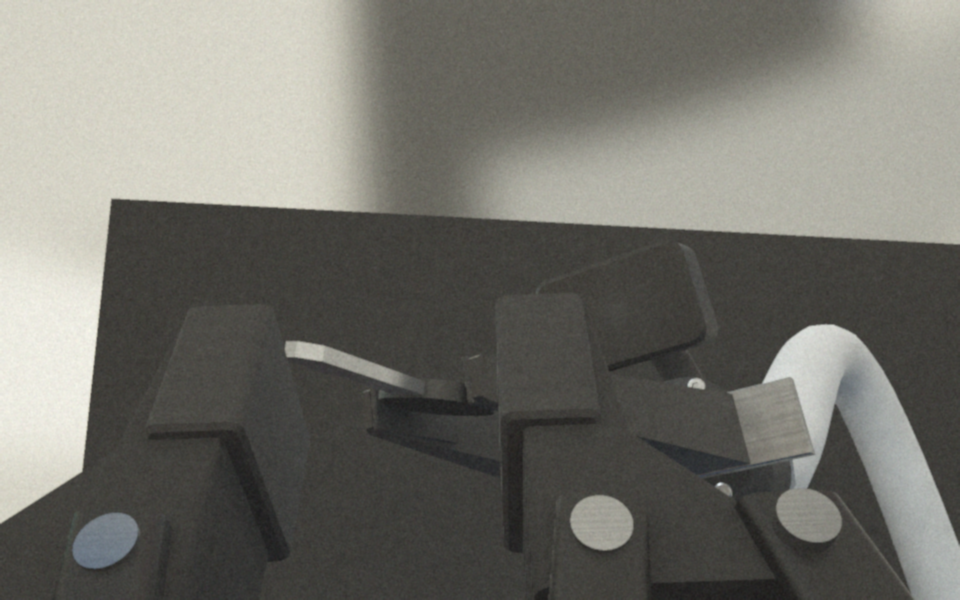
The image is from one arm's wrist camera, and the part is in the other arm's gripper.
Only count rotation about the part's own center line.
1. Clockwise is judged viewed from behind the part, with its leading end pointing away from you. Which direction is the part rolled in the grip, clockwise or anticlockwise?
Anticlockwise

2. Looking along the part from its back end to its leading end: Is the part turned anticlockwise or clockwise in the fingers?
Anticlockwise

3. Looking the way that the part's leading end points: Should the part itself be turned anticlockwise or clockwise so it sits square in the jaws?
Clockwise
